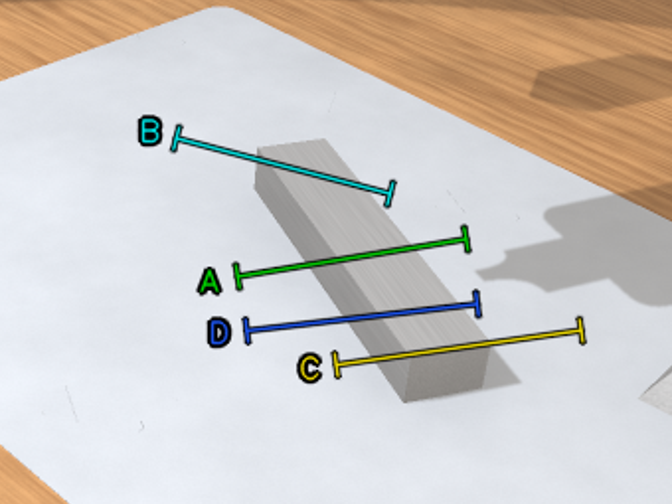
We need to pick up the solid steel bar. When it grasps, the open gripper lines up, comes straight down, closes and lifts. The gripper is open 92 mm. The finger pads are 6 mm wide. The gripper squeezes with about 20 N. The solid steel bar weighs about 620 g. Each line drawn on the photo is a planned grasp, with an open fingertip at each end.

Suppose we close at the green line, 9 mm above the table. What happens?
It's held firmly, and lifts cleanly.
